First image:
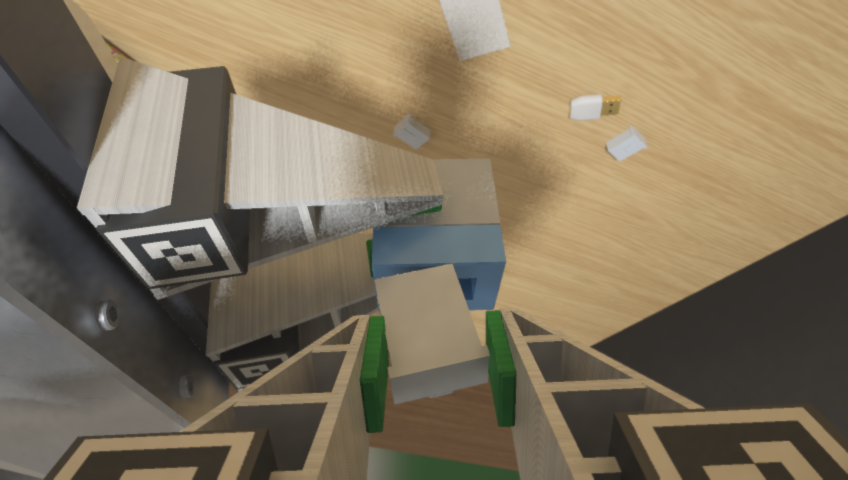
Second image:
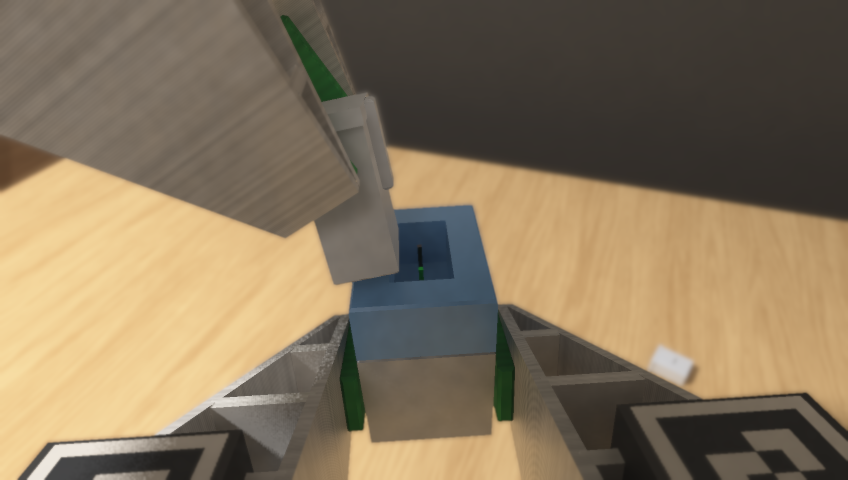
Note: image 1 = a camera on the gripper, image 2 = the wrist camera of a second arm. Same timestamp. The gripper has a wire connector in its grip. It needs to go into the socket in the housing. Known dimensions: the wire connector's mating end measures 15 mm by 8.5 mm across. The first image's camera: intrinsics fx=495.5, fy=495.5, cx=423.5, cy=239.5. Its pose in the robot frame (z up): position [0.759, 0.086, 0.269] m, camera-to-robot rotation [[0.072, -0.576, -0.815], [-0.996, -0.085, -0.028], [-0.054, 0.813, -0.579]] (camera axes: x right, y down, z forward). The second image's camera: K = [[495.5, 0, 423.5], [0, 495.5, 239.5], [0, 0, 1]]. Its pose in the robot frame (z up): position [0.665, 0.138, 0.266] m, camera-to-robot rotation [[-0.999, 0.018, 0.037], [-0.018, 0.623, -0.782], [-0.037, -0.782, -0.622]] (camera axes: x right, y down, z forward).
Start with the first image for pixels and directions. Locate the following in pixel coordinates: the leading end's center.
(414, 284)
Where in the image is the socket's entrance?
(437, 290)
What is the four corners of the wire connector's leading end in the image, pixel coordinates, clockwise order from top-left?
(374, 278), (451, 262), (452, 290), (379, 305)
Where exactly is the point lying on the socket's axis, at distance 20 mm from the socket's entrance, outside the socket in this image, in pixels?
(443, 384)
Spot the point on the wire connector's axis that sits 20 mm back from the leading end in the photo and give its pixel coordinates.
(439, 375)
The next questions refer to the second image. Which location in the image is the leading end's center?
(369, 256)
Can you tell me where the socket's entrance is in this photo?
(419, 248)
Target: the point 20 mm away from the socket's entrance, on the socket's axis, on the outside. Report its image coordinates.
(411, 121)
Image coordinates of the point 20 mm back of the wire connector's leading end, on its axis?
(331, 113)
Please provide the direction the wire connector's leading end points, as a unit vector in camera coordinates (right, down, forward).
[0.20, 0.90, 0.38]
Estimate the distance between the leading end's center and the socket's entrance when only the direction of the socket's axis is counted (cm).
0.26 cm
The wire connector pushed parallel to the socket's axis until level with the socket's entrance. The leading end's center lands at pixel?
(371, 271)
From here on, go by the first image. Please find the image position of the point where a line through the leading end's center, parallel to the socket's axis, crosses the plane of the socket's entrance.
(414, 273)
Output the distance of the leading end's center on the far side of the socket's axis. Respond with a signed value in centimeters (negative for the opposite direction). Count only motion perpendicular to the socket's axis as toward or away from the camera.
-0.72
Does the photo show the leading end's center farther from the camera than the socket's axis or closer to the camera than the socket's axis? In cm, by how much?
closer, 0.72 cm
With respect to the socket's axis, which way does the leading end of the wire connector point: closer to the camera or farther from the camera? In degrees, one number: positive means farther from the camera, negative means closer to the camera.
8.2
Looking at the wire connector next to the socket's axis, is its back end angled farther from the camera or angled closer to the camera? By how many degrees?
closer, 8.2°
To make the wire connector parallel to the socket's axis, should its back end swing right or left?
left
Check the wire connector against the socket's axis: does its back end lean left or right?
right
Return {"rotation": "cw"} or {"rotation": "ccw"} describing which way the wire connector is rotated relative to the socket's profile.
{"rotation": "ccw"}
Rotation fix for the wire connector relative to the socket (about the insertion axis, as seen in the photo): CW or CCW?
CW
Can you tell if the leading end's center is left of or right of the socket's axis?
left
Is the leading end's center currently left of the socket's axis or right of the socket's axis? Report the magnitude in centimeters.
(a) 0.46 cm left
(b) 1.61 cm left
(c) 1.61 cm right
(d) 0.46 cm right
a
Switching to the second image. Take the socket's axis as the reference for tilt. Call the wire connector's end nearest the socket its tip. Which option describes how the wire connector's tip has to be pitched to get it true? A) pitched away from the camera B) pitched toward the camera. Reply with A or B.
A
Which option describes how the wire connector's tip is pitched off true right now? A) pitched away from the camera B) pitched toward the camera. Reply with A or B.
B
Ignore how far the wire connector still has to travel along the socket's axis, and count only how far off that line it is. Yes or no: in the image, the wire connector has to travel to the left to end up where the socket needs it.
No
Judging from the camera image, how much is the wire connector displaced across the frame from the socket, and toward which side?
7.3 mm toward the left
